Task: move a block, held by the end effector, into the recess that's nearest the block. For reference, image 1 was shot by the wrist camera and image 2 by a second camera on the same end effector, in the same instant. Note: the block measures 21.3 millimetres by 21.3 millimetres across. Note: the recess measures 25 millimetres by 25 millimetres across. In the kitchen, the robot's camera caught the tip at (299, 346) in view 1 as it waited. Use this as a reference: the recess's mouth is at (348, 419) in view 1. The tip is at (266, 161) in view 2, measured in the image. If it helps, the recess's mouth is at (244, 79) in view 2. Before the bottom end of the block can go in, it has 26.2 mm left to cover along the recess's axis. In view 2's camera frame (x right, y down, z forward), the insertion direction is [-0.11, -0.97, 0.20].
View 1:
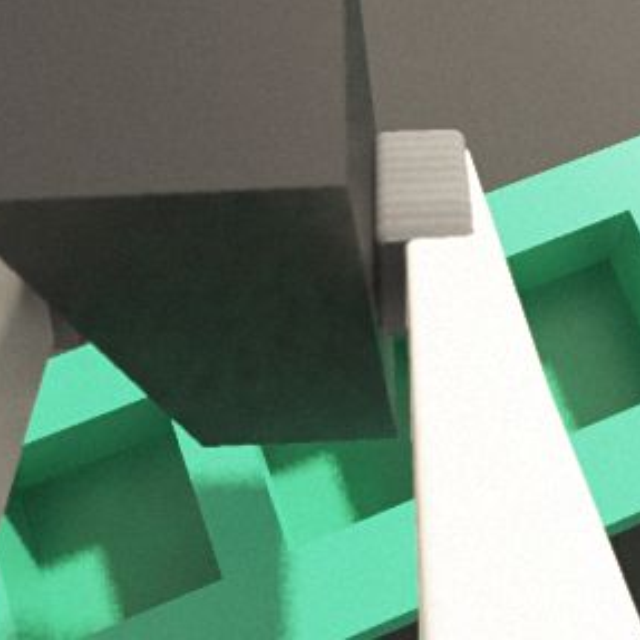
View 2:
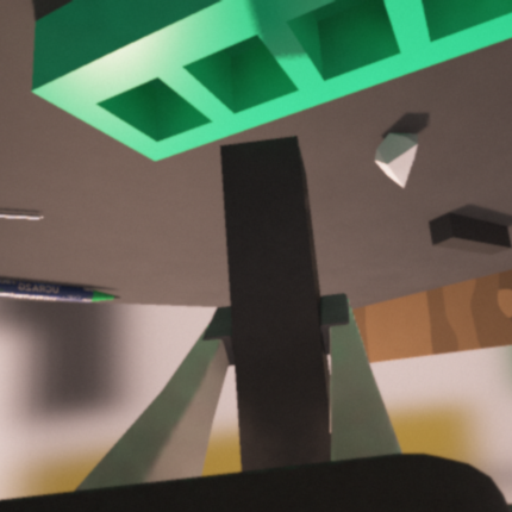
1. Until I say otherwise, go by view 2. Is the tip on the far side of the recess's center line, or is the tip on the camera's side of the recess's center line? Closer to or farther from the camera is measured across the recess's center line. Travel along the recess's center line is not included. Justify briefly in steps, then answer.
Tip at (266, 161), recess at (244, 79)
Gap along the axis ≈ 26.2 mm
Pushed straight in, it lands at (260, 84)
Its miss has a component of 5.2 px away from the camera
Scale that way ≈ 2.28 px/mm
Offset = 5.2 / 2.28 = 2.3 mm
So: Far side
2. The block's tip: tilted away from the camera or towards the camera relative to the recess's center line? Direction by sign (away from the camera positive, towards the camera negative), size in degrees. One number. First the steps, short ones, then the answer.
If it were straight, the block would be seen about 61° from end-on
It's seen about 59° from end-on
Its tail end leans 61 - 59 = 2° towards the camera, so its tip points away from the camera
So: +2
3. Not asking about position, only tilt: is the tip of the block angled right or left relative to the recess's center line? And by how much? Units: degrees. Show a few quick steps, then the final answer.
Tip at (266, 161)
50 mm back along its center line: (282, 325)
If it were straight, that would be at (279, 326)
The difference has a component of 2.5 px right
At about 3.71 px/mm, that's 2.5 / 3.71 = 0.7 mm
Its tail end leans asin(0.7 / 50) = 1° that way, so its tip points left
So: Left, 1 deg
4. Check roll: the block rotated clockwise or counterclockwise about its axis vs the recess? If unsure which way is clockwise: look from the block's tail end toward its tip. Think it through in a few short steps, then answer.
Across its tip, its midline runs from (231, 165) to (302, 156)
Matched to the recess, that would run from (236, 171) to (298, 150)
So it's rolled about 19° clockwise
So: Clockwise
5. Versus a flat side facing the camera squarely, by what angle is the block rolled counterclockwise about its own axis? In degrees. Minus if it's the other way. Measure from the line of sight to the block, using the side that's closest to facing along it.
+9
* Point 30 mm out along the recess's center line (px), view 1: (336, 364)
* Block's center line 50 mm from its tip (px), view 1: (239, 211)
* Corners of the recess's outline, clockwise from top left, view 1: (226, 365), (403, 296), (474, 473), (289, 551)
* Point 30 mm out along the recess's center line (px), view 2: (250, 169)
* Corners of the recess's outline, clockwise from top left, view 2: (181, 66), (257, 34), (299, 90), (234, 114)
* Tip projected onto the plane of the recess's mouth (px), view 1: (314, 396)
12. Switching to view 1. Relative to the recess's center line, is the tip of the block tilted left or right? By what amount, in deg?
Right, 1 deg
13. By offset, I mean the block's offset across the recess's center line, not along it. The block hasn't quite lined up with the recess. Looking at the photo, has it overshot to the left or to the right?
It has overshot to the left.
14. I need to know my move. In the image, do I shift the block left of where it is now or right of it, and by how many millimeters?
Right of it, 4.5 mm
